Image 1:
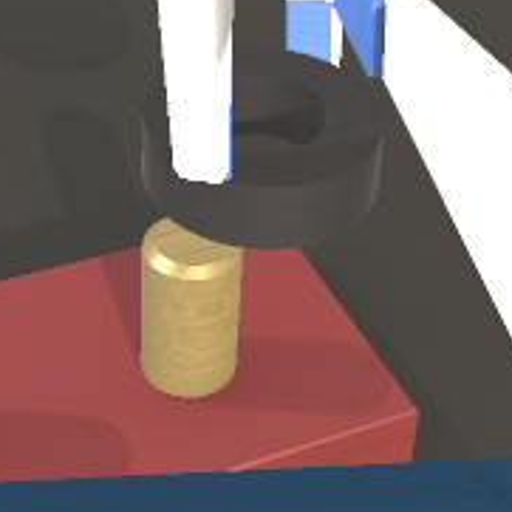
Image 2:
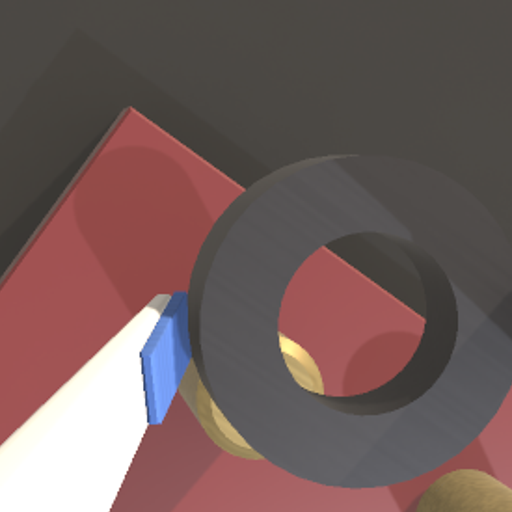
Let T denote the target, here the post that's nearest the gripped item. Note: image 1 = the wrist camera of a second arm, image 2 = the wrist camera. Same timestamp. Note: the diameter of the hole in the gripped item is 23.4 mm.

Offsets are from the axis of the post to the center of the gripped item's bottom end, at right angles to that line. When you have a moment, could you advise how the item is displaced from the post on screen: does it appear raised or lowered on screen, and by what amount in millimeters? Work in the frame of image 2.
Raised, 16.8 mm

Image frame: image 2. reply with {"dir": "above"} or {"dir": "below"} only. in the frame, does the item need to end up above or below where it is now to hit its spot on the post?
{"dir": "below"}

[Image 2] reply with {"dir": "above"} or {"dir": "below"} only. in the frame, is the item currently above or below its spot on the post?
{"dir": "above"}

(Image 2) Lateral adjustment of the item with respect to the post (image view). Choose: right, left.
Left

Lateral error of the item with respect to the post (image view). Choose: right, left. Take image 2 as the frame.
Right

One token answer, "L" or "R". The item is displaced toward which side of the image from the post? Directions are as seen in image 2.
R
